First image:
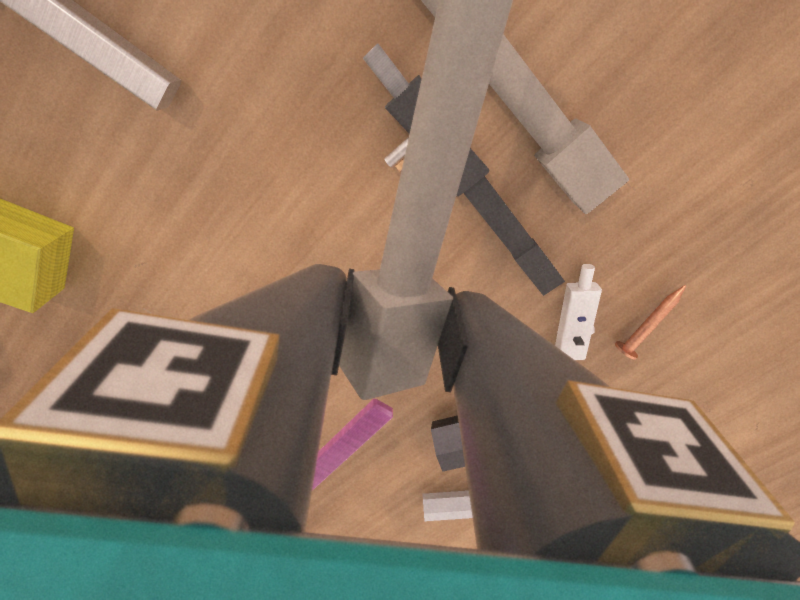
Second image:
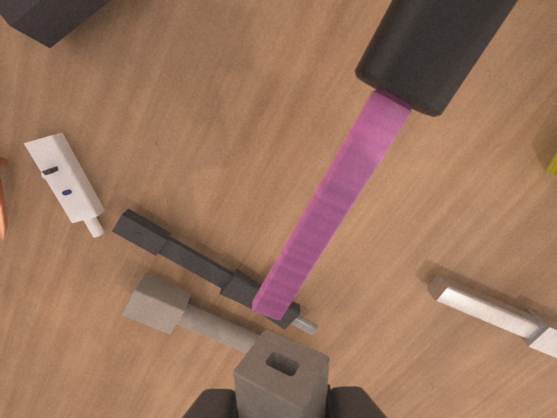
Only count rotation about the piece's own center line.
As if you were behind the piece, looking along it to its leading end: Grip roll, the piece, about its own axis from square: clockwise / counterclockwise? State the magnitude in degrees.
counterclockwise, 29.7 deg
